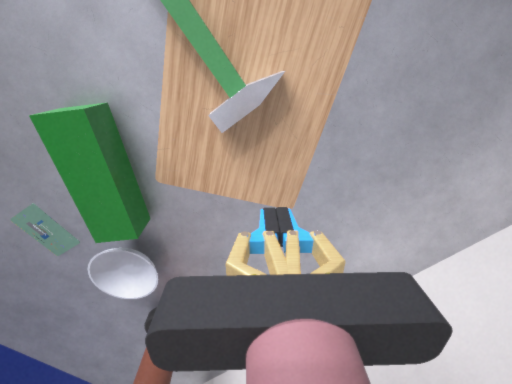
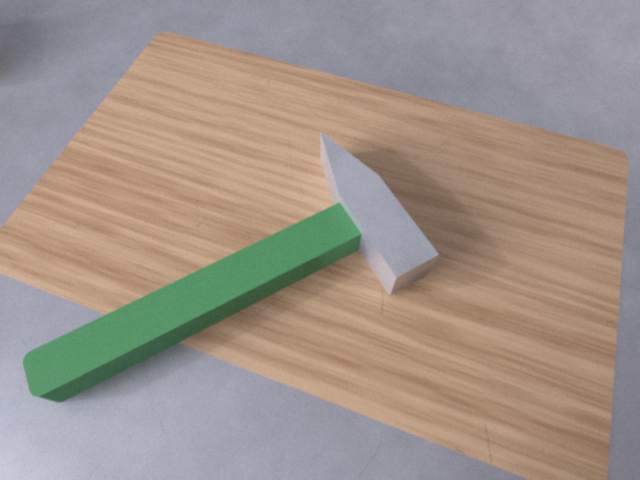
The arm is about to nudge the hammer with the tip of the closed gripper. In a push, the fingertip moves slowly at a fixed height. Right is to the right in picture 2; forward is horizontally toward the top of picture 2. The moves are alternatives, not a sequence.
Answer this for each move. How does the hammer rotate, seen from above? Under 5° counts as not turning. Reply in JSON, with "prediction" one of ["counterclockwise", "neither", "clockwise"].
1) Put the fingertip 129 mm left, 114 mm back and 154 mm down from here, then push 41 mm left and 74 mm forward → {"prediction": "clockwise"}
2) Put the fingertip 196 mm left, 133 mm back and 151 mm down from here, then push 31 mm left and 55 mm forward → {"prediction": "clockwise"}
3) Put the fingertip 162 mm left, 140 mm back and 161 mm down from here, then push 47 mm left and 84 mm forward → {"prediction": "clockwise"}
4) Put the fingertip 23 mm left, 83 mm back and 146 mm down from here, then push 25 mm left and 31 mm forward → {"prediction": "neither"}
